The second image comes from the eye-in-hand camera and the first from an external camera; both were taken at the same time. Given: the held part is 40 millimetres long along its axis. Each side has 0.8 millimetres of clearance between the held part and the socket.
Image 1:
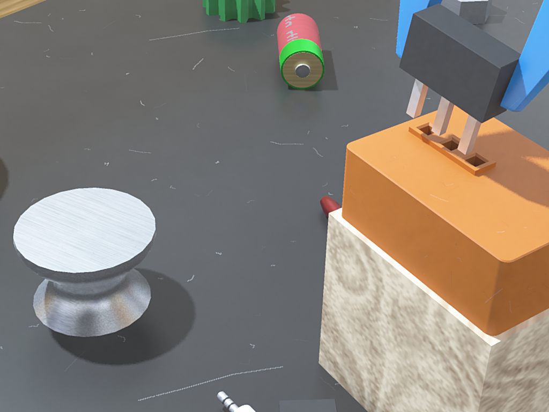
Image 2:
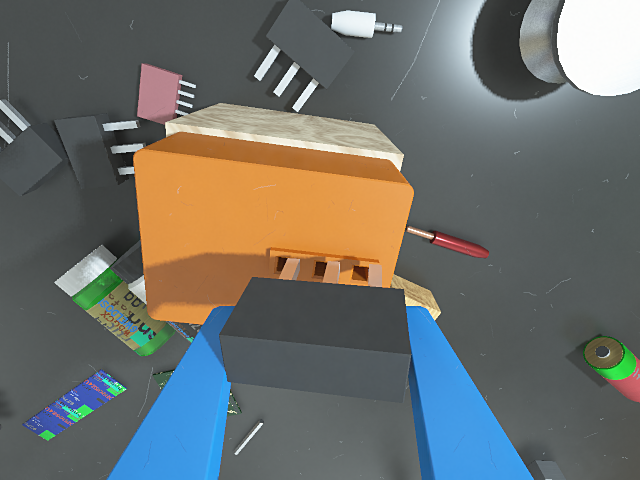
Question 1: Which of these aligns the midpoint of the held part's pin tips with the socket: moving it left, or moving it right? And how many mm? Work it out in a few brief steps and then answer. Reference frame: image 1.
Leading end at [438, 131], socket at [451, 143]
Gap along the axis ≈ 5.3 mm
Pushed straight in, it lands at [436, 144]
Its miss has a component of 14.6 px left
Scale that way ≈ 2.89 px/mm
Offset = 14.6 / 2.89 = 5.1 mm
Final answer: right, 5.1 mm

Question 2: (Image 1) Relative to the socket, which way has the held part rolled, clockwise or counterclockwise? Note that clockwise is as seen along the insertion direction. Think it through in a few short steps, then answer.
Across its leading end, its midline runs from [409, 111] to [468, 153]
Matched to the socket, that would run from [413, 109] to [465, 154]
So it's rolled about 8° counterclockwise
Final answer: counterclockwise

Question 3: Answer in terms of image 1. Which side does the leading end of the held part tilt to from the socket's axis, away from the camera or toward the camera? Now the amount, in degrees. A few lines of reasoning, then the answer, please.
Leading end at [438, 131]
30 mm back along its center line: [460, 59]
If it were straight, that would be at [449, 54]
The difference has a component of 2.7 px toward the camera
At about 1.39 px/mm, that's 2.7 / 1.39 = 1.9 mm
Its tail end leans asin(1.9 / 30) = 4° that way, so its leading end points away from the camera
Final answer: away, 4 degrees

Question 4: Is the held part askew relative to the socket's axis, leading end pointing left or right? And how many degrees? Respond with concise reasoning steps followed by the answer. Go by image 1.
Leading end at [438, 131]
30 mm back along its center line: [460, 59]
If it were straight, that would be at [449, 54]
The difference has a component of 12.3 px right
At about 3.08 px/mm, that's 12.3 / 3.08 = 4.0 mm
Its tail end leans asin(4.0 / 30) = 8° that way, so its leading end points left
Final answer: left, 8 degrees

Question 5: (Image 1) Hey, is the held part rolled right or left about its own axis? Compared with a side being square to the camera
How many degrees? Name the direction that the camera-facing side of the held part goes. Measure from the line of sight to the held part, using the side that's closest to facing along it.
left, 31 degrees

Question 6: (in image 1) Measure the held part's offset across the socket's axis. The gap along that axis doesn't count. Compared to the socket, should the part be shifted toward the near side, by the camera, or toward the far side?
Toward the far side, 1.8 mm.

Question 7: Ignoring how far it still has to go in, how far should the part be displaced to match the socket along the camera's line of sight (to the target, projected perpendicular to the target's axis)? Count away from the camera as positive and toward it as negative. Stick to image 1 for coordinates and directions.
+1.8 mm
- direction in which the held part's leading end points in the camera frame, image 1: [-0.14, 0.75, 0.65]
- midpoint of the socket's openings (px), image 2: [323, 270]
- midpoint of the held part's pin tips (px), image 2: [333, 266]
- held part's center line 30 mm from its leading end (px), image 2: [318, 336]
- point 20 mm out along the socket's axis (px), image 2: [323, 309]
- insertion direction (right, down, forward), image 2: [0.00, -0.43, 0.90]
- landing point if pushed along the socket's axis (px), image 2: [333, 258]
